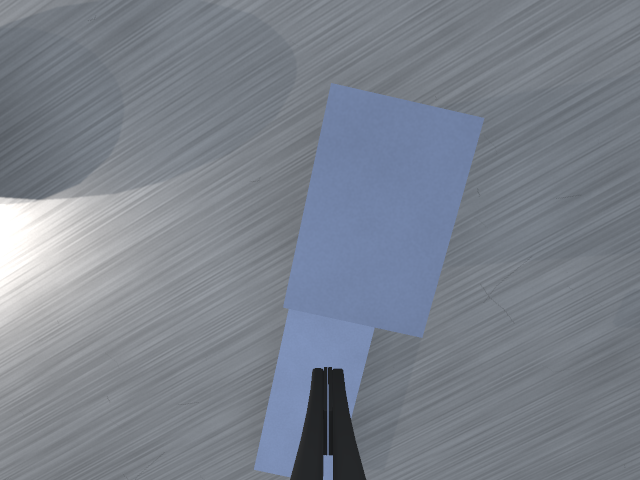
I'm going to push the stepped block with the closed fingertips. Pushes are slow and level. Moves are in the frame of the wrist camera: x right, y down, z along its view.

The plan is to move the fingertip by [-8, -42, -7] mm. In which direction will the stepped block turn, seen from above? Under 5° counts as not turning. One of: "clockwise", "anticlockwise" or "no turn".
clockwise

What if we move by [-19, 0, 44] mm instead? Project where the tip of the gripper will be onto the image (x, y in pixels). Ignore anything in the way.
[281, 346]
